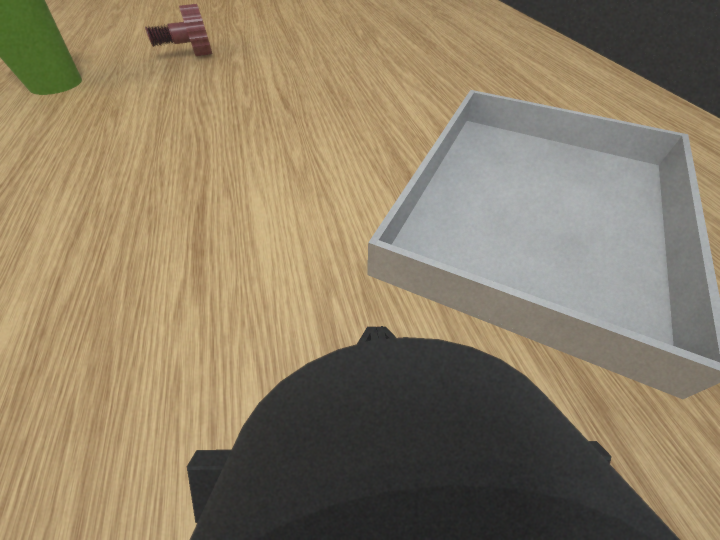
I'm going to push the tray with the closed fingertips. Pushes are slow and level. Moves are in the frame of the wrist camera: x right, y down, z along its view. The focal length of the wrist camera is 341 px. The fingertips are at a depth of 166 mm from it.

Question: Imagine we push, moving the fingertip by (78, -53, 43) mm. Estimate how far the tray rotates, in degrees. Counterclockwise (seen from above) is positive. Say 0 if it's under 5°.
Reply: 0

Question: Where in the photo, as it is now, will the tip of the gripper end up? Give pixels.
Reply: (500, 234)

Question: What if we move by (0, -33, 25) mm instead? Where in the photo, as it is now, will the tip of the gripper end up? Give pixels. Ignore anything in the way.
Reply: (374, 266)

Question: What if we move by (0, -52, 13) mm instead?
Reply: (375, 231)
